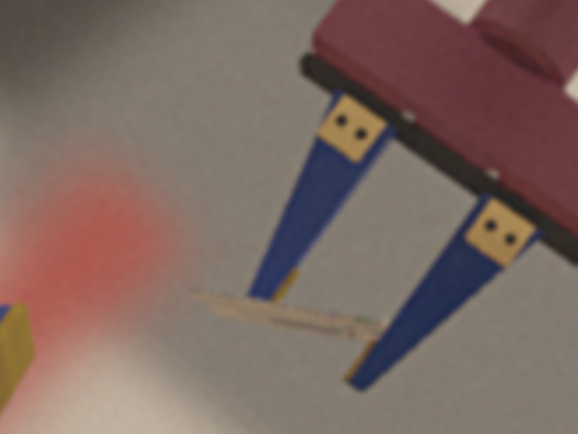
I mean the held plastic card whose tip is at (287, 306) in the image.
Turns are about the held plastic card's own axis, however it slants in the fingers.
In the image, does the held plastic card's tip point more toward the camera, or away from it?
toward
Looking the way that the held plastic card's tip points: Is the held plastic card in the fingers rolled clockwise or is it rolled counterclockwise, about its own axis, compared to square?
clockwise
